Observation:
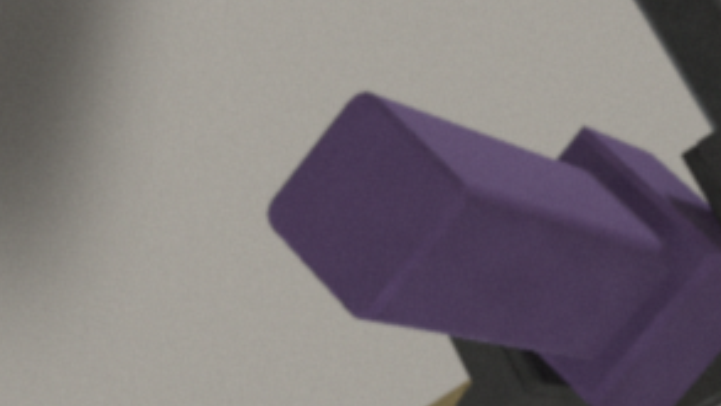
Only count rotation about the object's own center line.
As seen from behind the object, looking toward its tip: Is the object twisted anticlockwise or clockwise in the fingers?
clockwise

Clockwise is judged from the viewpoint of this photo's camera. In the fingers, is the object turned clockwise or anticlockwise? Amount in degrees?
anticlockwise, 18°
